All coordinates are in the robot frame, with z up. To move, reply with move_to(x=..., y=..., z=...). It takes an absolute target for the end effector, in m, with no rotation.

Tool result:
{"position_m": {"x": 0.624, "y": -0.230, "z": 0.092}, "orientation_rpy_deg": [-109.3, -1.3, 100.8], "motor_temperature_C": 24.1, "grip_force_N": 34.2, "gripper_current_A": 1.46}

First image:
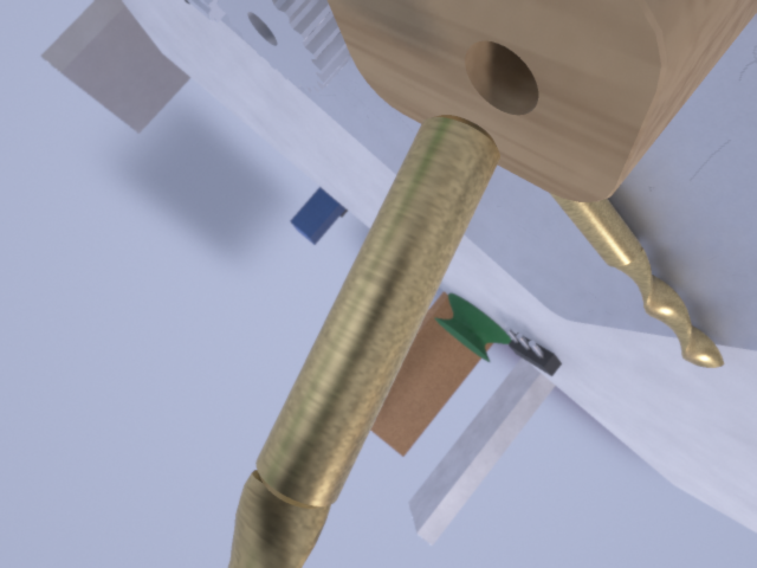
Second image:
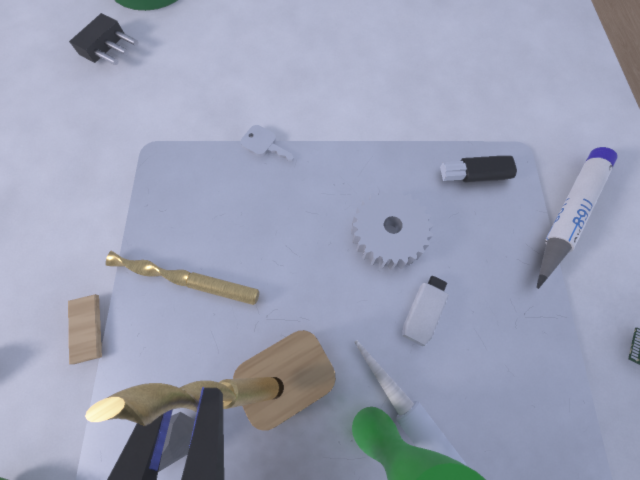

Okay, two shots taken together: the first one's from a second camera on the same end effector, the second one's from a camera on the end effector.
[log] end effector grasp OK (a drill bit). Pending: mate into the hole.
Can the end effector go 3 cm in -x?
move_to(x=0.594, y=-0.230, z=0.092)

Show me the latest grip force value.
34.2 N
